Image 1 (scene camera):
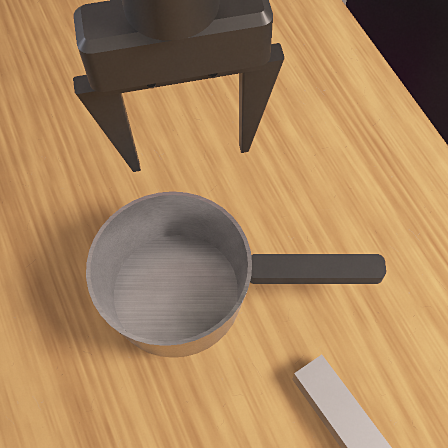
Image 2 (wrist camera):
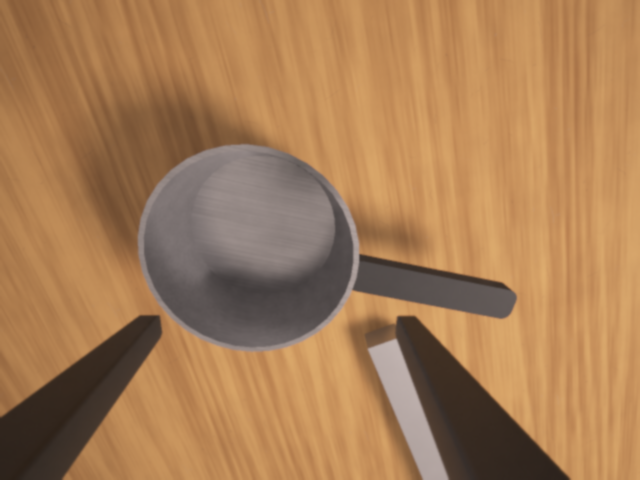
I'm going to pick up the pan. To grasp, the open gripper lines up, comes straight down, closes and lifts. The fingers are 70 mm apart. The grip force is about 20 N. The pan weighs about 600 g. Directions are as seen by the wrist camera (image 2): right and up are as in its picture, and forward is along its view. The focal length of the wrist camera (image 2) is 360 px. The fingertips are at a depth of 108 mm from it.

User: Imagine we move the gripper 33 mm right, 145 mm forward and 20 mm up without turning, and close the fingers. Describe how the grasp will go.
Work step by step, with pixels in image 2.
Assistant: Open fingertips: (300, 247) and (399, 248)
Their height above the table: 46 mm
Way in: clear.
The fingers overlap it by 24 mm from their tips.
Width at the pads: 6 mm
Once gripped, the pads press on it about 5° from head-on.
Weight: about 600 g
Center of mass: (268, 239), 63 mm horizontally from the middle of where it's gripped
The pads can hold that.
Answer: It's held firmly, and lifts cleanly.

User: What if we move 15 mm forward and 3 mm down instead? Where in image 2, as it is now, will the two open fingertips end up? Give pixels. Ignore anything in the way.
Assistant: (181, 323) and (386, 323)
